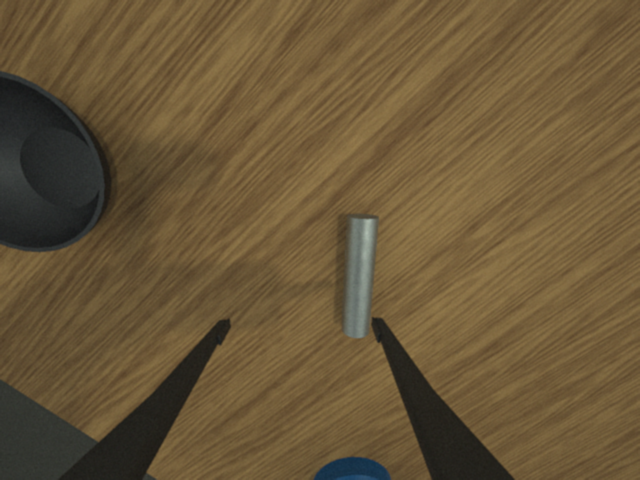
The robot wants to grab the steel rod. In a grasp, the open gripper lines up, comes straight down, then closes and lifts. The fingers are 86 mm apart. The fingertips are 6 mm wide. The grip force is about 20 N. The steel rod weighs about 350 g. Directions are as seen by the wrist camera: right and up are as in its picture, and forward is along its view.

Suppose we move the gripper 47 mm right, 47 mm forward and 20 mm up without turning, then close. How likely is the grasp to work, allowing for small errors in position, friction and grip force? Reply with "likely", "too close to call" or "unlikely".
too close to call
